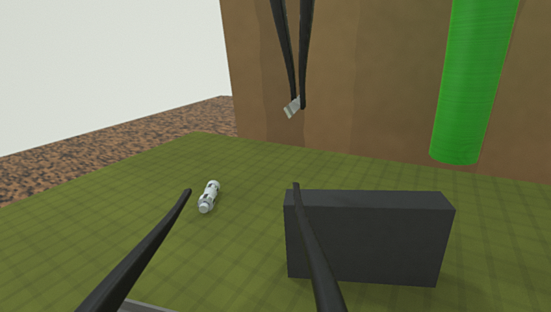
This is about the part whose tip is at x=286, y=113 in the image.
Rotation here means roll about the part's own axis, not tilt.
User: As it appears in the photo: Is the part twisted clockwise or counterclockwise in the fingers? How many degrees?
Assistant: counterclockwise, 28 deg

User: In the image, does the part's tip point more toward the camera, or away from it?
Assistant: toward

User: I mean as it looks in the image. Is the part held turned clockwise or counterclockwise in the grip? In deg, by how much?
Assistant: counterclockwise, 28 deg
